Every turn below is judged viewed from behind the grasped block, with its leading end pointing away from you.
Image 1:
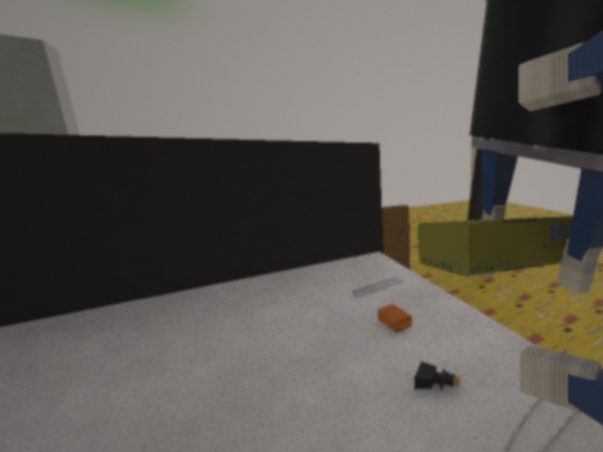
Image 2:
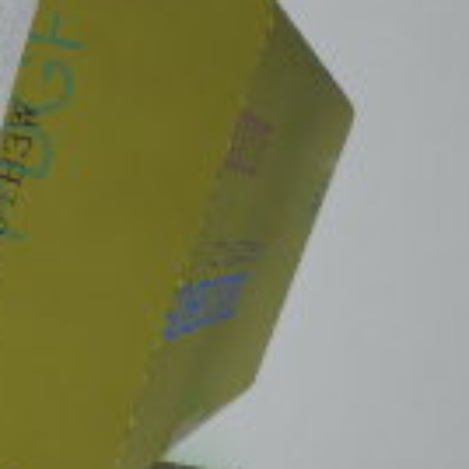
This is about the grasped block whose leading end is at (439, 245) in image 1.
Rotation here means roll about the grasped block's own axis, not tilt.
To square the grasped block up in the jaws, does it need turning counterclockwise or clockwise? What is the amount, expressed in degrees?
counterclockwise, 18.4°

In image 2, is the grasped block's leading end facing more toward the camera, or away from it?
away
